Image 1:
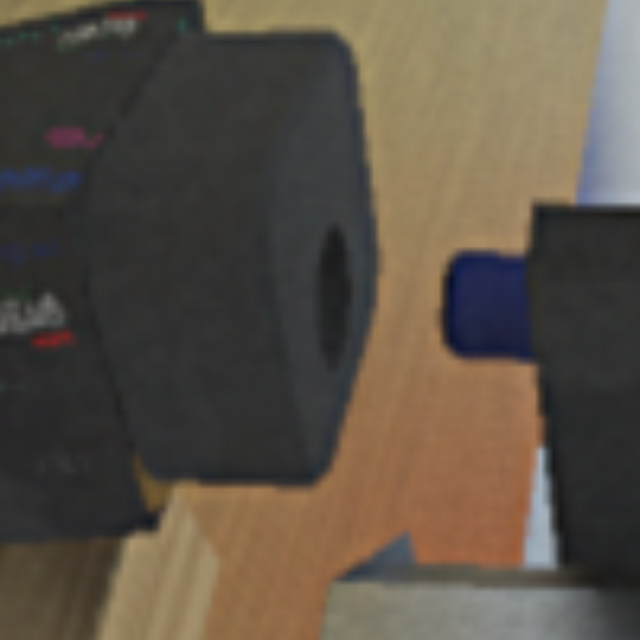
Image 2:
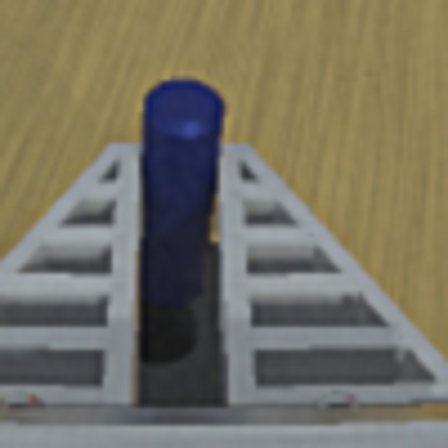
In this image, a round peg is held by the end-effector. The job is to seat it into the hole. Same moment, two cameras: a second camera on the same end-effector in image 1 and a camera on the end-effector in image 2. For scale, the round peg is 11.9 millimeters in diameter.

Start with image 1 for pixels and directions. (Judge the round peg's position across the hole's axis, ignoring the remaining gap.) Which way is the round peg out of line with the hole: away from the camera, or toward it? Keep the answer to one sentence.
It is out of line away from the camera.
